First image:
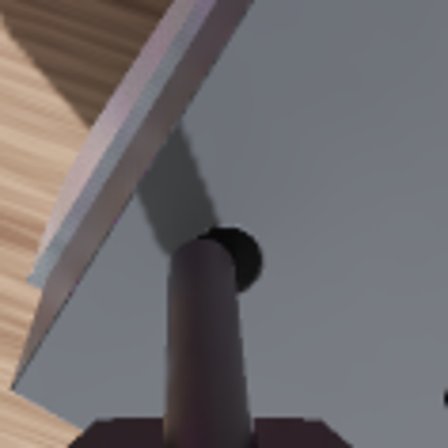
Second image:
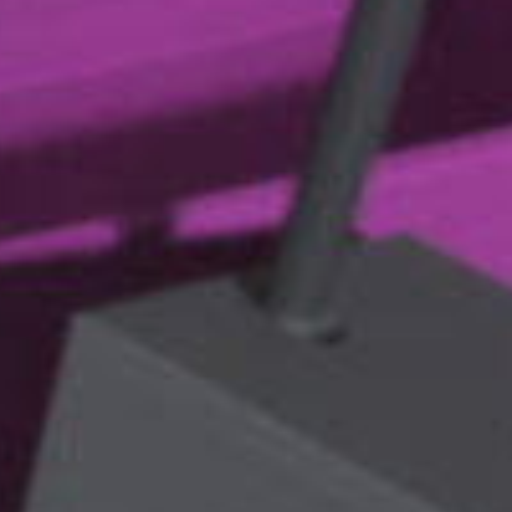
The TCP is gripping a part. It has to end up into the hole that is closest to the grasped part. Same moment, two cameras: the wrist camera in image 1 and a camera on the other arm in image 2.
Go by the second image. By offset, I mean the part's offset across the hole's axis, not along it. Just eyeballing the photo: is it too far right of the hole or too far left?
It's too far left.

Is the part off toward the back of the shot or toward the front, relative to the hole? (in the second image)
Toward the front

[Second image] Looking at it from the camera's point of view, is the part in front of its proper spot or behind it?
front

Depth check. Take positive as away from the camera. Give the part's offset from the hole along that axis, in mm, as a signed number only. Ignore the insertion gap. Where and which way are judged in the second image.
-0.7
